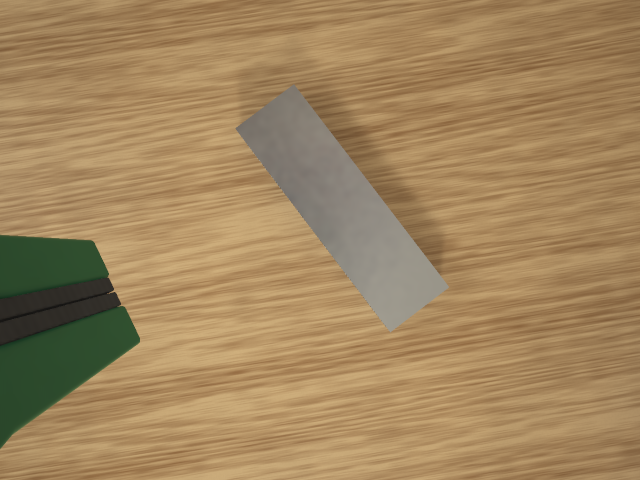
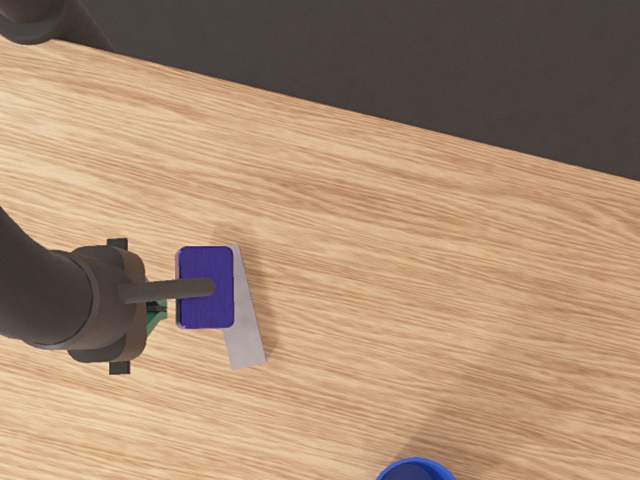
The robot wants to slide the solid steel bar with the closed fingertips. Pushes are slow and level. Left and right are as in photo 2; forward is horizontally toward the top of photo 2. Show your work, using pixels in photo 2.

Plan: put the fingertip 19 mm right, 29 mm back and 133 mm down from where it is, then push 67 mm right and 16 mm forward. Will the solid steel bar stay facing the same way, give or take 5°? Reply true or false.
Center of mass: (235, 306)
Path: (198, 343) to (265, 327)
Looking along the push, its line passes 27 mm right of the center of mass.
Pushing on the right turns it counterclockwise.
Answer: false
